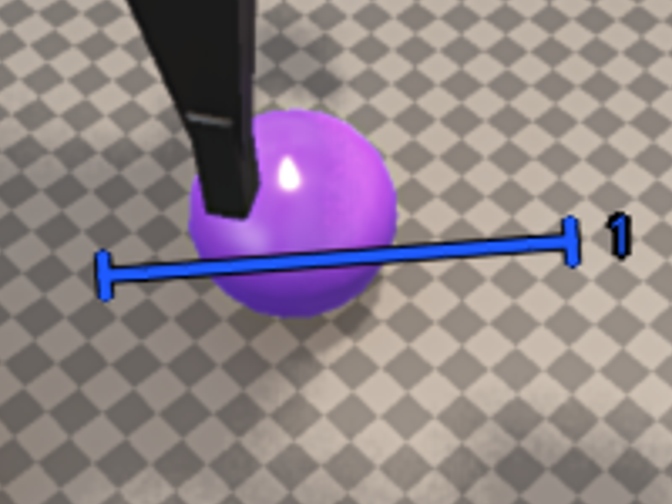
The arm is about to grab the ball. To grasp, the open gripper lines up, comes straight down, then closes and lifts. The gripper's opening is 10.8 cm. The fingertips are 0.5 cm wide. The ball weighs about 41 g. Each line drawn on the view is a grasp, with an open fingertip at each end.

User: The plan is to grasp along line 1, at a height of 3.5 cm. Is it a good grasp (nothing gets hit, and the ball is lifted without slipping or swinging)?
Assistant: No.
